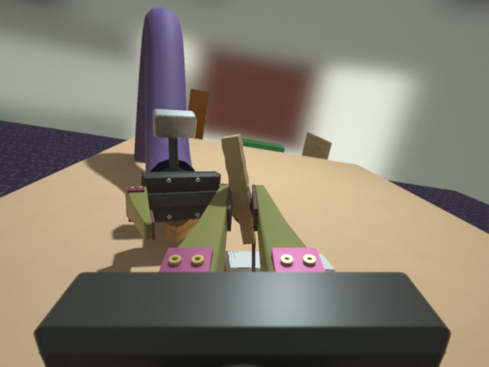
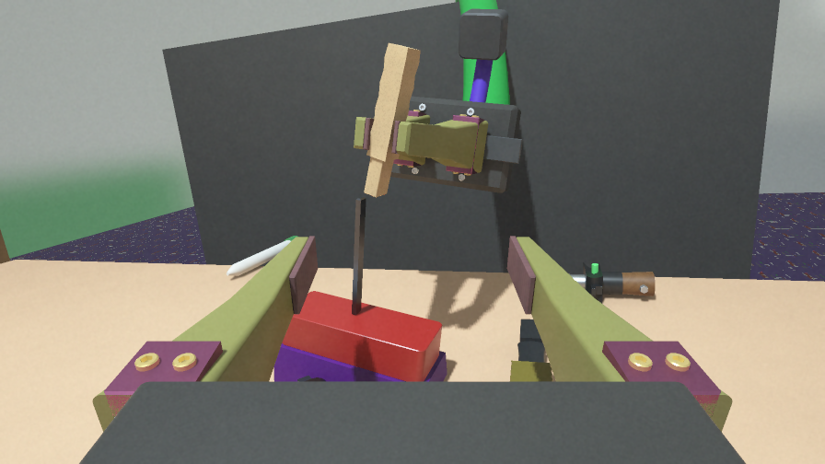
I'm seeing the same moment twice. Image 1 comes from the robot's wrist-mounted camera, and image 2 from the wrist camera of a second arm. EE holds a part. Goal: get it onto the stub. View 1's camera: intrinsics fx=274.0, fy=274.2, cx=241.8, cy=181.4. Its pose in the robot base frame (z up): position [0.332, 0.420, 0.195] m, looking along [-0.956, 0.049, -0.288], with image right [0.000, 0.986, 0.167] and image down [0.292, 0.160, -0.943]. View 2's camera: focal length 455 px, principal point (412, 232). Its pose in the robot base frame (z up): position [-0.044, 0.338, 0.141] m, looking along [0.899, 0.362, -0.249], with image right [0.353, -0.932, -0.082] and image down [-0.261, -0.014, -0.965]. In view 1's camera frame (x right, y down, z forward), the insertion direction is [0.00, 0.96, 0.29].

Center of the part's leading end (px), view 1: (249, 240)
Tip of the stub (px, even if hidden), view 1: (253, 234)
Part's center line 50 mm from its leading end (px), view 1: (237, 170)
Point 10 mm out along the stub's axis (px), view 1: (253, 222)
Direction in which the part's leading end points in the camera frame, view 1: [0.17, 0.95, 0.26]
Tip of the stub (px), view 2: (361, 197)
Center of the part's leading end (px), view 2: (375, 193)
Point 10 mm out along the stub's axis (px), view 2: (361, 177)
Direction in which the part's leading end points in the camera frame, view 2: [-0.22, 0.90, 0.38]
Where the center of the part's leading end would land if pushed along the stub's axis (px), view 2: (375, 194)
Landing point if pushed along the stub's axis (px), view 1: (249, 241)
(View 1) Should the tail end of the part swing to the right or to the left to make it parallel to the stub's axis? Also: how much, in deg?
Right, 10°
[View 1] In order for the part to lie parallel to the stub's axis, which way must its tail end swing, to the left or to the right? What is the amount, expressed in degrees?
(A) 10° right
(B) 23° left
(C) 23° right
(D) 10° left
A
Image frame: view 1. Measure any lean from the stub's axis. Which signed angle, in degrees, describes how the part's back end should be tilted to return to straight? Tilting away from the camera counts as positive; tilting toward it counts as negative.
-2°
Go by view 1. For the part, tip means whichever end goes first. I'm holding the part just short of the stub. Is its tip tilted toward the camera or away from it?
Toward the camera.
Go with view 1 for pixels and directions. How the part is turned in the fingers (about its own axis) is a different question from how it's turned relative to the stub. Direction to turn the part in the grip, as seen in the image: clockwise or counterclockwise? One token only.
counterclockwise
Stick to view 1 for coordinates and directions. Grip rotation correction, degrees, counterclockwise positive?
+8°
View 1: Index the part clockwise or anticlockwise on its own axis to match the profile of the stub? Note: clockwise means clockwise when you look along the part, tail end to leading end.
Anticlockwise
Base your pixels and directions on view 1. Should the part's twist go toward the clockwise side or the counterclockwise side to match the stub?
counterclockwise
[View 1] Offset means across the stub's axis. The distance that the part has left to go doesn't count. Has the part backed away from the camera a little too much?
No
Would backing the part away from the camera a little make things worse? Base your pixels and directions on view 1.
No
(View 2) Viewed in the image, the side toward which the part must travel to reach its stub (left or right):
Left
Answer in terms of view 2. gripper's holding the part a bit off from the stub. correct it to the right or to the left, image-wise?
to the left
